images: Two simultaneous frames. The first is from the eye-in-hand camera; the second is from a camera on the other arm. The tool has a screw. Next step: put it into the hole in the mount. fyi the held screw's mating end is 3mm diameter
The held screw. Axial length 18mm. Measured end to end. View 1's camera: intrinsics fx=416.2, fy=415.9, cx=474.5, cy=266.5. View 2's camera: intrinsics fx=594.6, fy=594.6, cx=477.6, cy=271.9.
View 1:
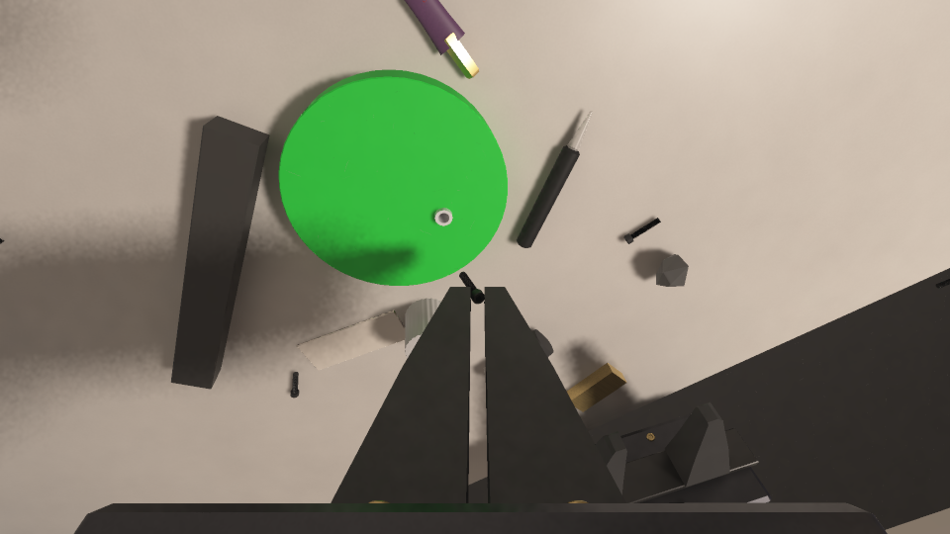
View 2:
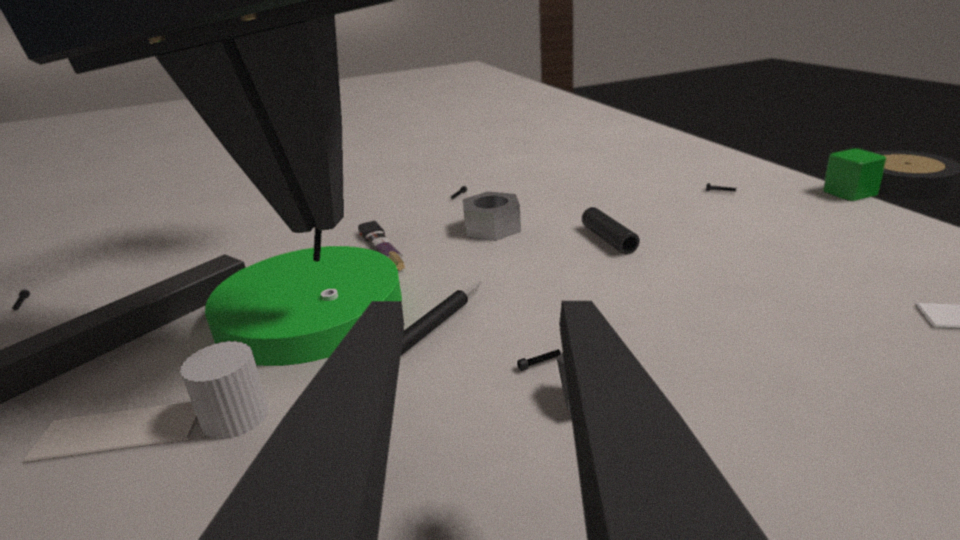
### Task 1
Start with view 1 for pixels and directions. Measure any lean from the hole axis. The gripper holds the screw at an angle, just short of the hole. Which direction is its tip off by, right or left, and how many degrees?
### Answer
Left, 13 degrees
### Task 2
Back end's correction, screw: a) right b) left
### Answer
b
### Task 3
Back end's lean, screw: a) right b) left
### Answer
a
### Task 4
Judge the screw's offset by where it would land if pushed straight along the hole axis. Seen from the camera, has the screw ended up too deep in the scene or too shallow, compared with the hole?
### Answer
Too deep
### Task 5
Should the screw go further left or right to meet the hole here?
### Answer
left
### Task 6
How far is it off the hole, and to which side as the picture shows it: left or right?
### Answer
3.8 mm to the right
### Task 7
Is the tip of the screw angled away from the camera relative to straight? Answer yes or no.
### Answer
yes
